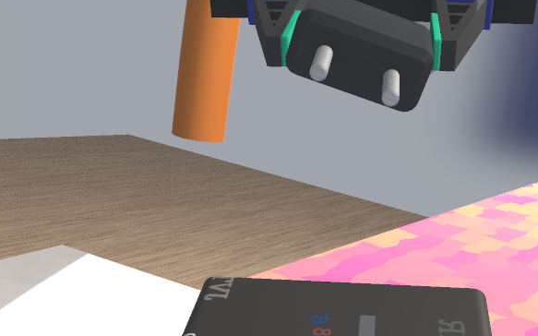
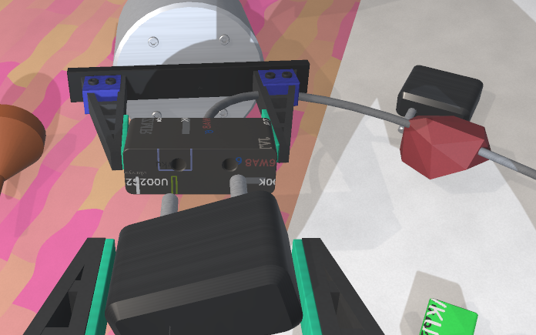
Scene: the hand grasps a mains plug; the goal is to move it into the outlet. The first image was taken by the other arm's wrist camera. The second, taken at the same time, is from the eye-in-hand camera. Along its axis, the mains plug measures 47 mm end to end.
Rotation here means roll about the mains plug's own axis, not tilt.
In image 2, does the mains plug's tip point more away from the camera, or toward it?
Away
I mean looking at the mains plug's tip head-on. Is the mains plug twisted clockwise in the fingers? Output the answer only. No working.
Yes
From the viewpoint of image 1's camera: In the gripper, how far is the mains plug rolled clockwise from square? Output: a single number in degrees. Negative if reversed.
18
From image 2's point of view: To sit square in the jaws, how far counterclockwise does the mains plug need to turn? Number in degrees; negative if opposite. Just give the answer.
-18
